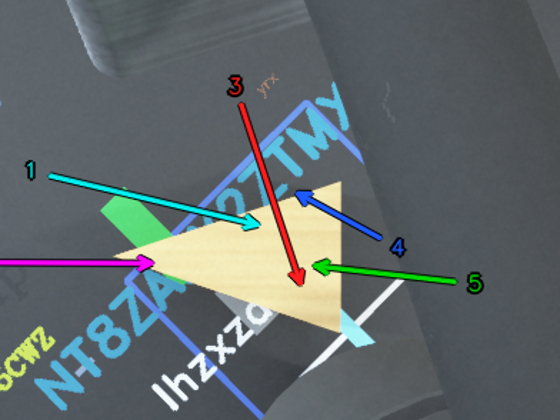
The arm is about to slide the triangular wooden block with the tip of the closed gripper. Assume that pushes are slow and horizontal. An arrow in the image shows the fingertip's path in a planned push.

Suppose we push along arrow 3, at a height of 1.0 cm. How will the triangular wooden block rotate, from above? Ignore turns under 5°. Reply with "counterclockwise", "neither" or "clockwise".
clockwise
